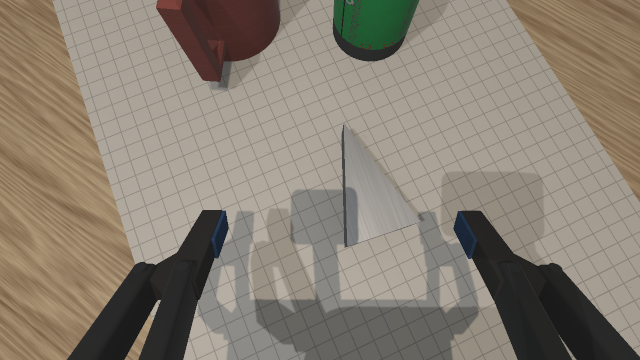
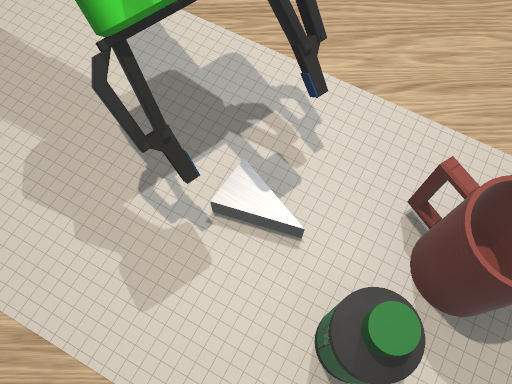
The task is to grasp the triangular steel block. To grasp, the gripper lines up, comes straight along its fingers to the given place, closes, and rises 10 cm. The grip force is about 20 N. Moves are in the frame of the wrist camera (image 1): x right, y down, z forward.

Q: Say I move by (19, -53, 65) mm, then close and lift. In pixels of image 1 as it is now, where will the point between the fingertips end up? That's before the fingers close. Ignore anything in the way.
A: (363, 127)

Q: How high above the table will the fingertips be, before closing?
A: 22 mm

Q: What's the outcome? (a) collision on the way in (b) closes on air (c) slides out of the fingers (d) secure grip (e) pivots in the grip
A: e

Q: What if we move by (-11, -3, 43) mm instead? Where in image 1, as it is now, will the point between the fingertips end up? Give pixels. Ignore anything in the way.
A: (319, 206)

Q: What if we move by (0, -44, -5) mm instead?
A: (342, 122)

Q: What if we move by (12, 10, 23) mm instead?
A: (360, 234)

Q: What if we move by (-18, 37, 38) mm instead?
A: (305, 276)
